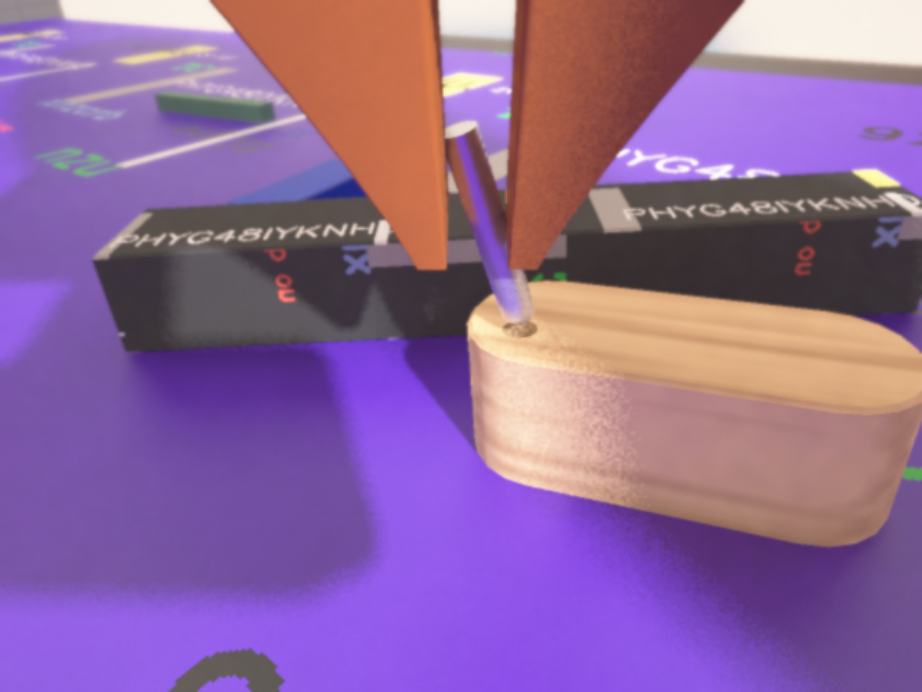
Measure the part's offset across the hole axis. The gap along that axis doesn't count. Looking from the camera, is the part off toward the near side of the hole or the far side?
Near side

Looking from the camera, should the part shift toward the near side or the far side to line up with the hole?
Far side

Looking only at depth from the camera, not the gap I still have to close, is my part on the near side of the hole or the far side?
It's on the near side.

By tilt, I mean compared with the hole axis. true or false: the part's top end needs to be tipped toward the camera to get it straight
false

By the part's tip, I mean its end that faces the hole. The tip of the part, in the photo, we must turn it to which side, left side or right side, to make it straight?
left

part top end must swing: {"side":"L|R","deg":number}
{"side":"R","deg":15}
